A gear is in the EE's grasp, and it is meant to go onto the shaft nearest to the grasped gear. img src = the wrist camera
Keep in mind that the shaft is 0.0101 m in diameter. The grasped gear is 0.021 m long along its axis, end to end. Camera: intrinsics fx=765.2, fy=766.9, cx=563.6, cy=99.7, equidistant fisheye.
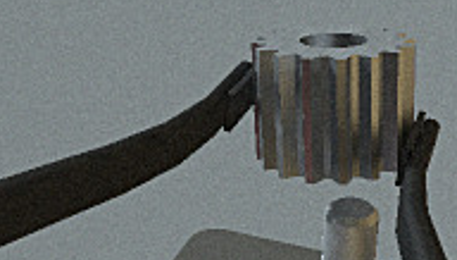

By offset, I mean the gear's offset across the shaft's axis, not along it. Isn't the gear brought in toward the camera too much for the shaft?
No
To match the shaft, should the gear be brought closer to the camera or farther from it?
Closer
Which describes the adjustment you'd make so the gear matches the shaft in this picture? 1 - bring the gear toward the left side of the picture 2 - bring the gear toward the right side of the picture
2
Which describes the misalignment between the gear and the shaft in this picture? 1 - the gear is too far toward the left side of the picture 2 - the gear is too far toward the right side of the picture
1
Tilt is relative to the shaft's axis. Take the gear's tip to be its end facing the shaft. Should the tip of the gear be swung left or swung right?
It should be swung left.
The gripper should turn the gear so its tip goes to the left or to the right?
So the tip goes to the left.
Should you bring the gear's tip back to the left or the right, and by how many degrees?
The left, 6.5°
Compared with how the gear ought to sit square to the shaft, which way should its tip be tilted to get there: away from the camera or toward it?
Away from the camera
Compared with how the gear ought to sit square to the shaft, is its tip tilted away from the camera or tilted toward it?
Toward it
